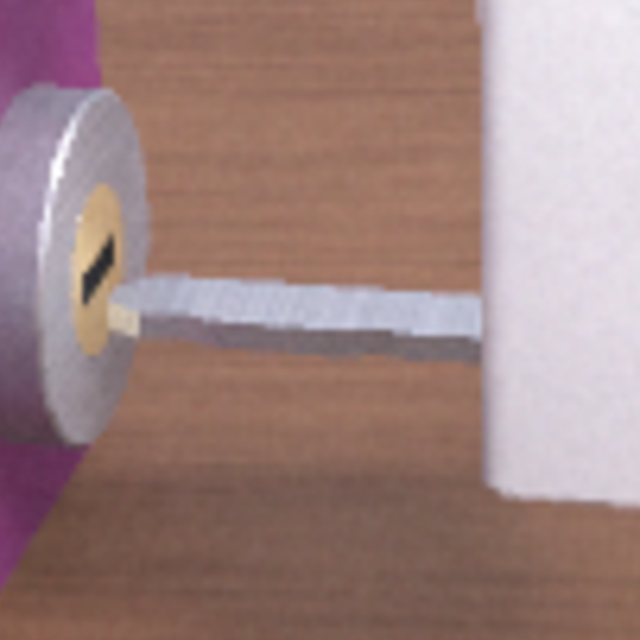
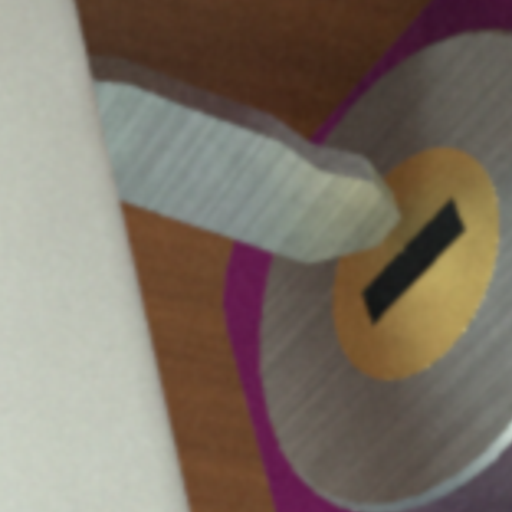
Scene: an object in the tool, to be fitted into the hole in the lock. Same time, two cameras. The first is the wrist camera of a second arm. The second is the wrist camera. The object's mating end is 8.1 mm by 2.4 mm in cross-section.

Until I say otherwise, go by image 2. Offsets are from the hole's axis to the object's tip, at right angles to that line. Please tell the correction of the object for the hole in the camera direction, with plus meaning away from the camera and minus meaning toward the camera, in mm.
-3 mm
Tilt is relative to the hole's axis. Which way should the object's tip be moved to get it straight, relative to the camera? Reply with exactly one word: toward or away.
away
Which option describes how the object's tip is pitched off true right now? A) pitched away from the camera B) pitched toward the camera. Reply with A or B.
B
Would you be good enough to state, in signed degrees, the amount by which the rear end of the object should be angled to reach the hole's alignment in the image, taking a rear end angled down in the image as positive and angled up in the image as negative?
-2.7°
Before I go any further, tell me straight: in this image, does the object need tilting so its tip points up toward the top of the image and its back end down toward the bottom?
No
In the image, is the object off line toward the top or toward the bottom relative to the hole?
Toward the top
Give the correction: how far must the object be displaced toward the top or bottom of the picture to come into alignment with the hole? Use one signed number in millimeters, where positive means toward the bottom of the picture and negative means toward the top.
+2 mm
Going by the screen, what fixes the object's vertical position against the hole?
Bring it lower
